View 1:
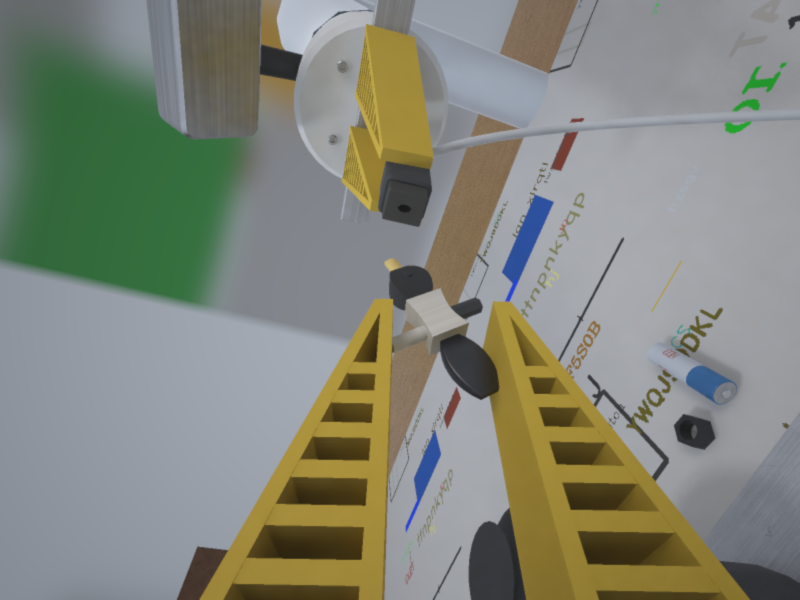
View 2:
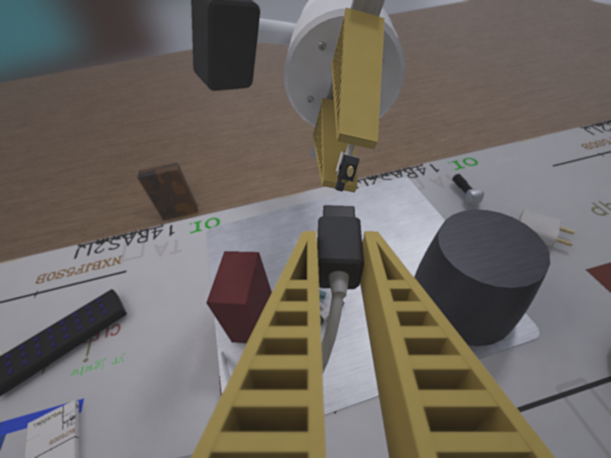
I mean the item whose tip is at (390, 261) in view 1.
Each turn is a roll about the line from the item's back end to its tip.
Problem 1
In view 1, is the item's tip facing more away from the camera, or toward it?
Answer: away
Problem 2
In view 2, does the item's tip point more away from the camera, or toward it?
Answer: toward
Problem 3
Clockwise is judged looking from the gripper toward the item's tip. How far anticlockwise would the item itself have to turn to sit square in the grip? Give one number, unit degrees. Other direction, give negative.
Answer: 2
